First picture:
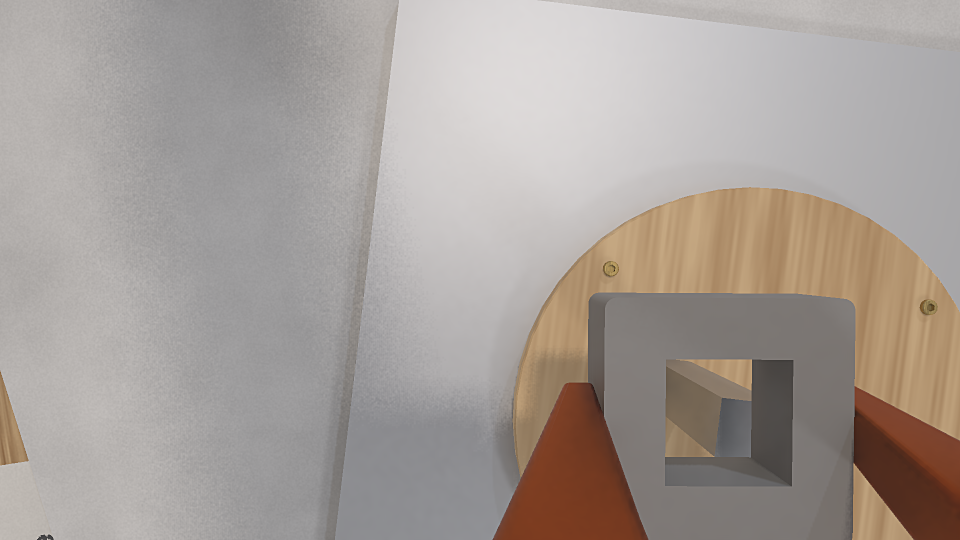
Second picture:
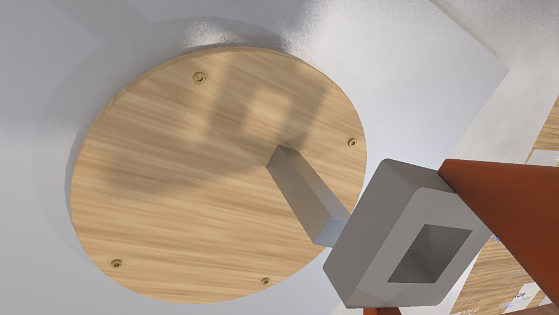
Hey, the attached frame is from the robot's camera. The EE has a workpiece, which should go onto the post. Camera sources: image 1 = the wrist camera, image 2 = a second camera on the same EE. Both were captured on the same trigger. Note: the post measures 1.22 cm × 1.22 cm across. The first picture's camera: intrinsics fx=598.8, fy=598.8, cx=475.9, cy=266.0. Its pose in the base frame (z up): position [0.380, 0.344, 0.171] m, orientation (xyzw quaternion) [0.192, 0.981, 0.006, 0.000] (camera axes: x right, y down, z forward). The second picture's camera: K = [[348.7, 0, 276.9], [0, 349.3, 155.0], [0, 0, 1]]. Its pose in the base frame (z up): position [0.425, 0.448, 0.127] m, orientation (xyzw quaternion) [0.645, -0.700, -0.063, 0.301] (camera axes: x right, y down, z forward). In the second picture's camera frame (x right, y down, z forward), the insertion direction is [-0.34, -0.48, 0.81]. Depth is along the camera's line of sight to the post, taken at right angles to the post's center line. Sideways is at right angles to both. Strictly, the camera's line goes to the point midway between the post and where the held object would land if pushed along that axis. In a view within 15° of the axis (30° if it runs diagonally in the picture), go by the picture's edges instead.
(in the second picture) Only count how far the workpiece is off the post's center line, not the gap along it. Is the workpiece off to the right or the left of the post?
It's off to the right.

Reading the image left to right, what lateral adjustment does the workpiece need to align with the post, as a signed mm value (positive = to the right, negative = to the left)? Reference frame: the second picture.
-17.6 mm

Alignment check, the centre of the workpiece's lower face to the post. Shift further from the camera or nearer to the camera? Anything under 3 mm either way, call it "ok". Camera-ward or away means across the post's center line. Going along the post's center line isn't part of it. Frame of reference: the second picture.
ok

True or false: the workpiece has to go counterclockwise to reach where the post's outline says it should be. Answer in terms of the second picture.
False.

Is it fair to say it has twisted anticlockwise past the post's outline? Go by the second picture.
Yes

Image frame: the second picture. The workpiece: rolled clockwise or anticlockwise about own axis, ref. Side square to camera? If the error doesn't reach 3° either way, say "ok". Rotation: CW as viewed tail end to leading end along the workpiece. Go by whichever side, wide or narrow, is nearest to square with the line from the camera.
Anticlockwise
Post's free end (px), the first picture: (747, 430)
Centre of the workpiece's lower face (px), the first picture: (696, 401)
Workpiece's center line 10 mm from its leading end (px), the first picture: (718, 416)
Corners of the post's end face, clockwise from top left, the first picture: (721, 397), (781, 404), (773, 463), (714, 456)
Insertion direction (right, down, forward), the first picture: [0.00, -0.01, 1.00]
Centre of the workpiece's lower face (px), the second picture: (398, 223)
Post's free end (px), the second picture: (335, 233)
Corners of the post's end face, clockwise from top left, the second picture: (331, 215), (357, 222), (339, 249), (313, 244)
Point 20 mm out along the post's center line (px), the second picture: (368, 277)
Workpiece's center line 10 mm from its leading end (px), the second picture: (420, 245)
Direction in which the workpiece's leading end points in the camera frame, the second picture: [-0.34, -0.48, 0.81]
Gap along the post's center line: 12.4 mm
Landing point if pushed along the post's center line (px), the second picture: (375, 200)
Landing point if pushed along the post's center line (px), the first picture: (673, 387)

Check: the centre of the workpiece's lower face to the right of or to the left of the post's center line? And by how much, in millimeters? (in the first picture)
Left, 15.2 mm
